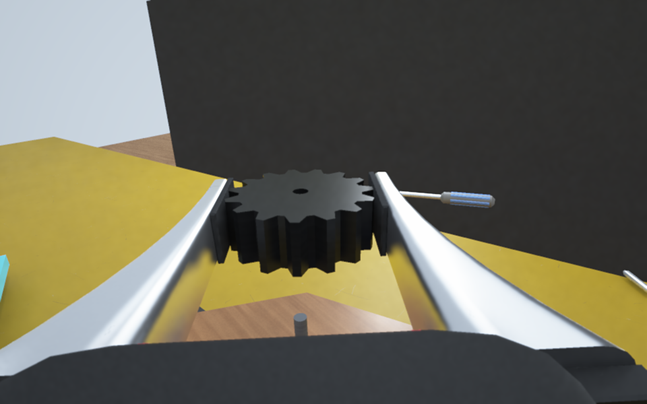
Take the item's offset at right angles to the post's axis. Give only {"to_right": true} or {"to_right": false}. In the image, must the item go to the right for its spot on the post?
{"to_right": false}

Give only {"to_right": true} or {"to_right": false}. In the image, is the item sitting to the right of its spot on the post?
{"to_right": true}

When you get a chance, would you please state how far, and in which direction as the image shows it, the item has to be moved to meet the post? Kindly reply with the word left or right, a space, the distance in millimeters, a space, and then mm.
left 2.6 mm

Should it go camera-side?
Yes.

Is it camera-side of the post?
No.

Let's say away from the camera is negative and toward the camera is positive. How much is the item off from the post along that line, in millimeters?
-2.5 mm
